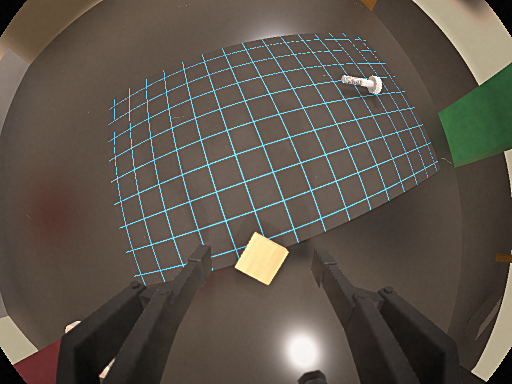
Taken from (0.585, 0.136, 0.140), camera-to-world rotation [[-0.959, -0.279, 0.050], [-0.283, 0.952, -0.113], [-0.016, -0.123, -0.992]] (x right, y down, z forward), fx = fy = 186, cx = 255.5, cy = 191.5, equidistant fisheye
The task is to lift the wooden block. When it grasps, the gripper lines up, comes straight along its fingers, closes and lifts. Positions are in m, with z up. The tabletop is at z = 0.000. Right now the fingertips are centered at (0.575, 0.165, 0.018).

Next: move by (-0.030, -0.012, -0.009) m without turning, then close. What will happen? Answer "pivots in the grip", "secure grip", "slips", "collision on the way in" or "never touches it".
collision on the way in

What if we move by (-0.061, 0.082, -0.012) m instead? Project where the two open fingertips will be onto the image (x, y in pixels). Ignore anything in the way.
(262, 355) and (337, 348)
